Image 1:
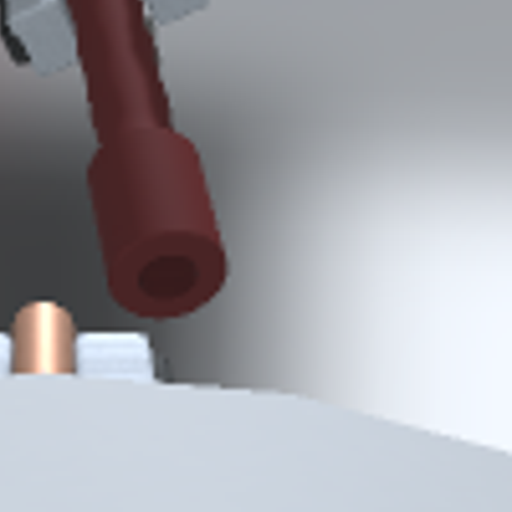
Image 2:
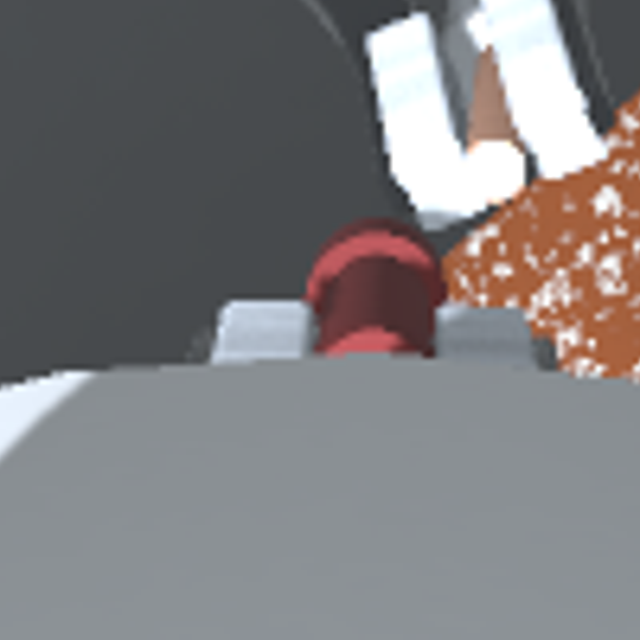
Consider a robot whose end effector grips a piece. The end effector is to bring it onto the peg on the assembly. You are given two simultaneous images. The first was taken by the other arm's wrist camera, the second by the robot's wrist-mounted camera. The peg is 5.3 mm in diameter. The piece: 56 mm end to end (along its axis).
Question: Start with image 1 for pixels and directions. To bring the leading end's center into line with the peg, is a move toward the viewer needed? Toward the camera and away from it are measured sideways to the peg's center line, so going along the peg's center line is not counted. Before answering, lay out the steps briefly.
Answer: Image 1: leading end at (168, 277), peg at (43, 327)
Image 2: leading end at (378, 286), peg at (495, 170)
Let g be the gap along the axis, d the offset away from image 1's camera, and s the offset to the right in image 1
s ≈ 11.5 mm
In image 1 it looks 4.5 mm out along the axis: 0.62 g - 0.78 d + 0.04 s = 4.5
In image 2 it looks 10.1 mm out along the axis: 0.24 g + 0.88 d + 0.41 s = 10.1
Solving: g = 10.6 mm, d = 3.2 mm
Final answer: yes

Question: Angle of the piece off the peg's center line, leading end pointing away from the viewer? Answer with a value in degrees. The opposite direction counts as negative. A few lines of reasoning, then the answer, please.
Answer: Leading end at (168, 277)
30 mm back along its center line: (120, 68)
If it were straight, that would be at (153, 99)
The difference has a component of 34.2 px toward the viewer
At about 8.12 px/mm, that's 34.2 / 8.12 = 4.2 mm
Its rear end leans asin(4.2 / 30) = 8° that way, so its leading end points away from the viewer
Final answer: 8

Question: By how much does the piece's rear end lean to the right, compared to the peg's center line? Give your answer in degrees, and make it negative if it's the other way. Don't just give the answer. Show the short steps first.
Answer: Leading end at (168, 277)
30 mm back along its center line: (120, 68)
If it were straight, that would be at (153, 99)
The difference has a component of 32.0 px to the left
At about 9.52 px/mm, that's 32.0 / 9.52 = 3.4 mm
Its rear end leans asin(3.4 / 30) = 7° that way, so its leading end points to the right
Final answer: -7
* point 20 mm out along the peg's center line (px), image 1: (43, 193)
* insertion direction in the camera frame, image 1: [0.00, 0.39, -0.92]
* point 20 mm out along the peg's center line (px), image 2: (491, 233)
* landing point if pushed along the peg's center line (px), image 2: (385, 251)
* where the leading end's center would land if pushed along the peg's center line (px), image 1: (174, 351)
